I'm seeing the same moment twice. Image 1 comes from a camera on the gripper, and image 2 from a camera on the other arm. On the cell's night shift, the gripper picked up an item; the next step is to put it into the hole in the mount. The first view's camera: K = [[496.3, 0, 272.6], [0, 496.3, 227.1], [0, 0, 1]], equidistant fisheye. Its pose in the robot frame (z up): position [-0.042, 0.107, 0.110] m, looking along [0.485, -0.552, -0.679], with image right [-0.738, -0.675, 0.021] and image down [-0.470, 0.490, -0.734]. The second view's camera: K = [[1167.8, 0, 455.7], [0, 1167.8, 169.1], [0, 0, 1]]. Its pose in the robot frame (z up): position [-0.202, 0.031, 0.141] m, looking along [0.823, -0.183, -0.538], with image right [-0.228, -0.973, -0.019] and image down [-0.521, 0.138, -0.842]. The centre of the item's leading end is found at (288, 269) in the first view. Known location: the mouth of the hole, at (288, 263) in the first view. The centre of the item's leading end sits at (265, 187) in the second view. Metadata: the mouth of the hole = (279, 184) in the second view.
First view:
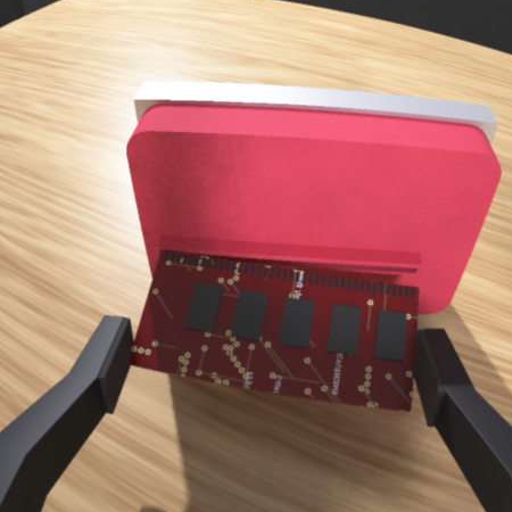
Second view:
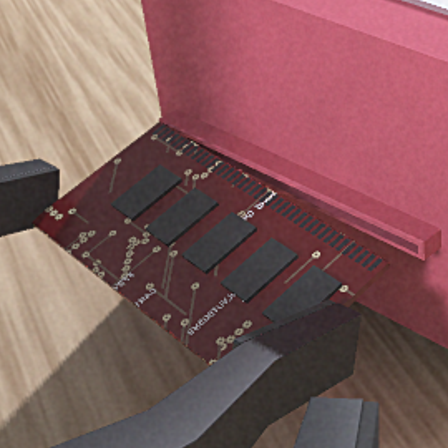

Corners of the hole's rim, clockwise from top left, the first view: (164, 251), (413, 268), (411, 272), (165, 256)
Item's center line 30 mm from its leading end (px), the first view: (271, 362)
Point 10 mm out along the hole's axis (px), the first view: (287, 286)
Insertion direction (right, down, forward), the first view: [0.07, -0.68, 0.73]
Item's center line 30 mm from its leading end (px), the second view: (162, 274)
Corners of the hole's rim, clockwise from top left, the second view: (164, 126), (413, 243), (413, 251), (166, 134)
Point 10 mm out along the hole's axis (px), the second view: (247, 204)
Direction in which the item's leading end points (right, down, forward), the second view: [0.67, -0.62, 0.42]
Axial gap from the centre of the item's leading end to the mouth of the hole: 0.0043 m
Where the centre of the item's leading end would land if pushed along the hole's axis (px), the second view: (278, 179)
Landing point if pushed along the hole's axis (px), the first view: (289, 260)
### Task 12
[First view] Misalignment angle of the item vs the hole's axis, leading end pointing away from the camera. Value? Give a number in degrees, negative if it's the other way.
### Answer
-16.3
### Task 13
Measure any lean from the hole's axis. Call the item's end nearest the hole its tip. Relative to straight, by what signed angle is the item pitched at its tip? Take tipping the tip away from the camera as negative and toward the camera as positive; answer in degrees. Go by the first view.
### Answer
+16.3°
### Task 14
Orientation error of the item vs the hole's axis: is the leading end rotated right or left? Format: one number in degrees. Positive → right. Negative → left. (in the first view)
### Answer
+5.4
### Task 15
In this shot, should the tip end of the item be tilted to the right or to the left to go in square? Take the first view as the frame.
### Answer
It should be tilted to the left.
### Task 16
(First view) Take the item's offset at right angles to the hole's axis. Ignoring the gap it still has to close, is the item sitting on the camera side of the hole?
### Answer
Yes
